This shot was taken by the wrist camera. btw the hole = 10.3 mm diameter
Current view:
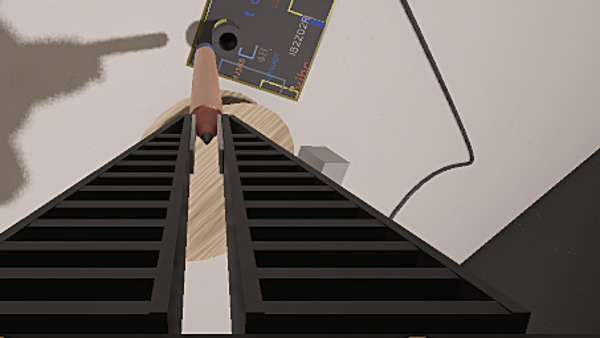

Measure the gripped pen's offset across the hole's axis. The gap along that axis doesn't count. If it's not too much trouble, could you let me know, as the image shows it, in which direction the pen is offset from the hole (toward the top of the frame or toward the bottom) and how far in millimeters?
Toward the bottom of the frame, 1.1 mm
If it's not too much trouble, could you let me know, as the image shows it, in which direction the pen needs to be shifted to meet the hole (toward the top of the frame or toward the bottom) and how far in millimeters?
Toward the top of the frame, 1.1 mm
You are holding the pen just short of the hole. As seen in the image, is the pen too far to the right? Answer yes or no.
No
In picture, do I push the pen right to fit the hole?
Yes
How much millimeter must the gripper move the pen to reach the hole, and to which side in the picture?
12.6 mm to the right
